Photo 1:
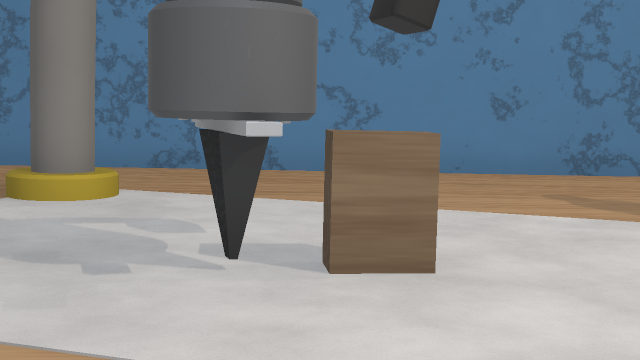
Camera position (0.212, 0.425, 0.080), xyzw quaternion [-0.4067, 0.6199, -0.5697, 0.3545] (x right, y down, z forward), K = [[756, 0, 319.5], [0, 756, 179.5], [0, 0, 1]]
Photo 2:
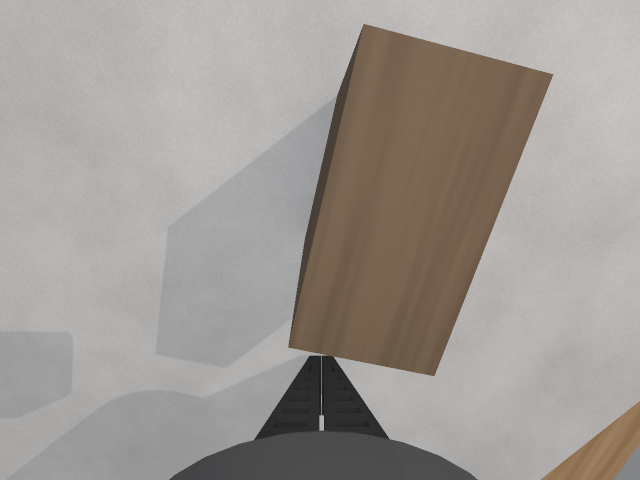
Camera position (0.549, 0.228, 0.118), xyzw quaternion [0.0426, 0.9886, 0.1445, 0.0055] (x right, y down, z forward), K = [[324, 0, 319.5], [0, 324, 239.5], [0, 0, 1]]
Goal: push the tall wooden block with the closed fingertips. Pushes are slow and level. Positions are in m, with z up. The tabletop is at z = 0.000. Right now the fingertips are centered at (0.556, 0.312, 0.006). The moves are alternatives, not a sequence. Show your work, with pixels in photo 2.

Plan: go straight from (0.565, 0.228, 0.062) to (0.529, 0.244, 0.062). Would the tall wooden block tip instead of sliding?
Center of mass: (371, 195)
Path: (223, 151) to (437, 227)
The push is 0.062 m up, and the edge of the base is 0.014 m past the center of mass.
Tipping takes table friction over about 0.2, and most tables have more.
Answer: Yes.

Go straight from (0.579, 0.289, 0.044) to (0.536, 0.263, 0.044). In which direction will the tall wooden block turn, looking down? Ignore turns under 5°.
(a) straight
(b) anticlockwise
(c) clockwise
Center of mass: (371, 195)
Path: (230, 381) to (385, 285)
Looking along the push, its line passes 0.019 m right of the center of mass.
Pushing on the right turns it counterclockwise.
Answer: b

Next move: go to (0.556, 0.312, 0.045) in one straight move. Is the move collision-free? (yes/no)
Path of the gripper's tip: (321, 359) to (321, 446)
Height above the table: 0.006 m to 0.045 m
Nothing is in the way.
Answer: yes

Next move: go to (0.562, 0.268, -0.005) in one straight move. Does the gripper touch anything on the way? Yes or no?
Path of the gripper's tip: (321, 359) to (296, 250)
Height above the table: 0.006 m to -0.005 m
After 0.022 m, the body of the gripper hits the tall wooden block at (438, 364).
Answer: Yes

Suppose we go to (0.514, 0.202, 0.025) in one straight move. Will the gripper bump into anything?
Path of the gripper's tip: (321, 359) to (449, 21)
Height above the table: 0.006 m to 0.025 m
After 0.034 m, a finger hits the tall wooden block at (434, 373).
Answer: Yes

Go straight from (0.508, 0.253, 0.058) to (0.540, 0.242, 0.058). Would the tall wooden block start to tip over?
Center of mass: (371, 195)
Path: (540, 253) to (374, 215)
The push is 0.058 m up, and the edge of the base is 0.014 m past the center of mass.
Tipping takes table friction over about 0.2, and most tables have more.
Answer: Yes

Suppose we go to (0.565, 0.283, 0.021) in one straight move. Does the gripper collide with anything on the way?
Path of the gripper's tip: (321, 359) to (285, 317)
Height above the table: 0.006 m to 0.021 m
Nothing is in the way.
Answer: No
